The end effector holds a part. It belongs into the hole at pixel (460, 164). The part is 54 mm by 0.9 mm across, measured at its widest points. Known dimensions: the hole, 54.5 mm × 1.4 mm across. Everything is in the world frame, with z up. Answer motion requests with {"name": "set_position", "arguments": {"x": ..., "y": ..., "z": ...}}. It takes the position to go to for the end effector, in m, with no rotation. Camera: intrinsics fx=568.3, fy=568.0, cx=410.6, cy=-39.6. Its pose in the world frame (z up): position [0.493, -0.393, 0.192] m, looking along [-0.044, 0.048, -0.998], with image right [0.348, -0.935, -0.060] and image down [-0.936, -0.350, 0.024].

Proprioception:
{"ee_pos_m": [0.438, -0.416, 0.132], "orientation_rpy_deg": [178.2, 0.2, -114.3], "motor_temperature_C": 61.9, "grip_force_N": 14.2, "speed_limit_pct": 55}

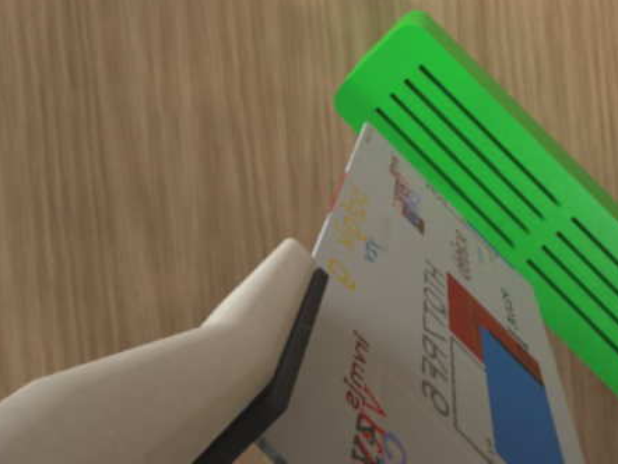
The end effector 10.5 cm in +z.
{"name": "set_position", "arguments": {"x": 0.438, "y": -0.416, "z": 0.237}}

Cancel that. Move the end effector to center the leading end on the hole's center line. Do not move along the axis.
{"name": "set_position", "arguments": {"x": 0.439, "y": -0.419, "z": 0.132}}
